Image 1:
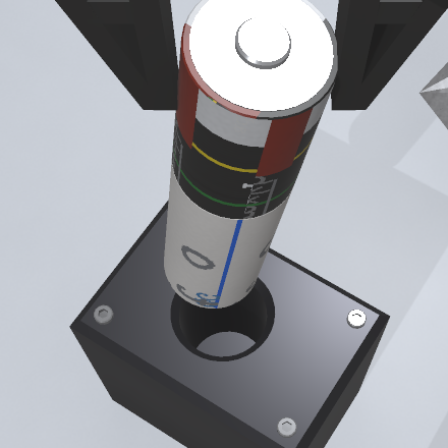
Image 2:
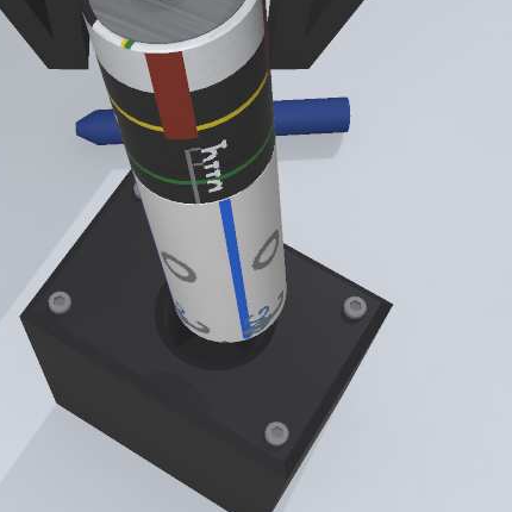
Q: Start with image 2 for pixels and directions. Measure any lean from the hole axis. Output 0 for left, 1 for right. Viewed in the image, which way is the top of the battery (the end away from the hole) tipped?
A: 0
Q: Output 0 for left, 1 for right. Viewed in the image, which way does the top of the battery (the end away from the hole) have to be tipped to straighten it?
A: 1
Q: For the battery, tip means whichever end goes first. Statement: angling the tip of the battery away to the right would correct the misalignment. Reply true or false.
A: false
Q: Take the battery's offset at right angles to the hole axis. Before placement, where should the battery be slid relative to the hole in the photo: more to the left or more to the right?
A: It should be slid more to the left.
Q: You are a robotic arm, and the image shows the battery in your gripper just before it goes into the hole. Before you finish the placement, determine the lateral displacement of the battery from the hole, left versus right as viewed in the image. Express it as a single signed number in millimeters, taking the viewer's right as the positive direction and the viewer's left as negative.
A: +1.9 mm
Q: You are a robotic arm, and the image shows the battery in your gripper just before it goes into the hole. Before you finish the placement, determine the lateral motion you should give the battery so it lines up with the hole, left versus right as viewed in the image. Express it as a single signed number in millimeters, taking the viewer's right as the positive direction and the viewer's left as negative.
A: -1.9 mm
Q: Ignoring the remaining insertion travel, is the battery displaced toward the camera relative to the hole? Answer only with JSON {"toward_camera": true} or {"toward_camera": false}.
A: {"toward_camera": true}
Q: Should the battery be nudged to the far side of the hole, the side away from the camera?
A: Yes
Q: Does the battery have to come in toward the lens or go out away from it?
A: out
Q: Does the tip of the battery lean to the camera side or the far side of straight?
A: It leans to the camera side, by 3°.
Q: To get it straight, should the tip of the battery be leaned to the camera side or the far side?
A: Lean it 3° to the far side.
